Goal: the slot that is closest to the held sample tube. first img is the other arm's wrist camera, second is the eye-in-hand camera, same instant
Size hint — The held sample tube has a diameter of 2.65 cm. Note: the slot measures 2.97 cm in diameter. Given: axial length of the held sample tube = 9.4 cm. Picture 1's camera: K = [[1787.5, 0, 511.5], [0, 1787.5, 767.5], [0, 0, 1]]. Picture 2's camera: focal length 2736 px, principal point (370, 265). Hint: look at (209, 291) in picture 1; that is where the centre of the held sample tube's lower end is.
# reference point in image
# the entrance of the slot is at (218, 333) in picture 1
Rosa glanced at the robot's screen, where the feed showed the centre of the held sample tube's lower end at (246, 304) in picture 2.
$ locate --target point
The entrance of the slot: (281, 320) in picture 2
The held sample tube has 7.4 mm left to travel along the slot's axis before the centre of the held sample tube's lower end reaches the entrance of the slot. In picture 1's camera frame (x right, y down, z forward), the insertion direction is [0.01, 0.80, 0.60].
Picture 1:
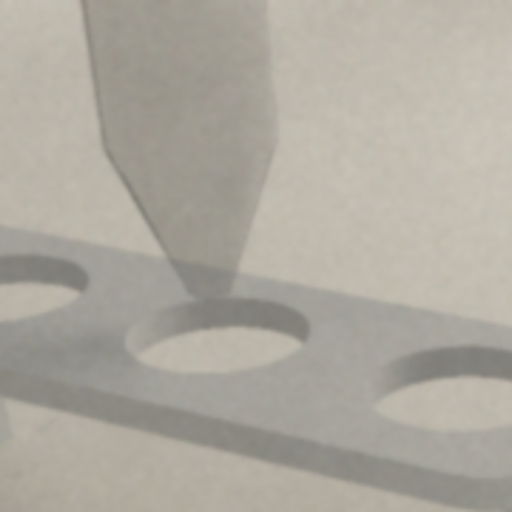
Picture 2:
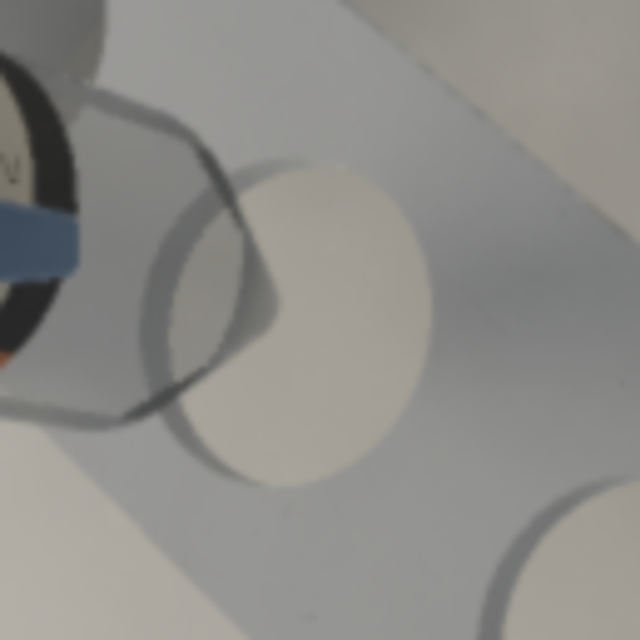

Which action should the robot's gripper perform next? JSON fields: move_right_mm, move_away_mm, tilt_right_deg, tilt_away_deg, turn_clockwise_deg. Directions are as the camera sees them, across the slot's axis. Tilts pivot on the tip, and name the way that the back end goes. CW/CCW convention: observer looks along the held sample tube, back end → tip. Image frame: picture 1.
{"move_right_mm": 0.6, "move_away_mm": 0.4, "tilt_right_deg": 0, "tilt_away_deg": 0, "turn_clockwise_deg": 0}
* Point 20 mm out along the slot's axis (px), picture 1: (203, 211)
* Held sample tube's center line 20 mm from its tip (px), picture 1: (194, 164)
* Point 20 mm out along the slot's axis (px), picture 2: (164, 290)
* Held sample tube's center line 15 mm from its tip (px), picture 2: (155, 280)
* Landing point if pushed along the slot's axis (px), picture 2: (287, 315)
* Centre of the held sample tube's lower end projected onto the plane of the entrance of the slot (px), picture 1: (215, 335)
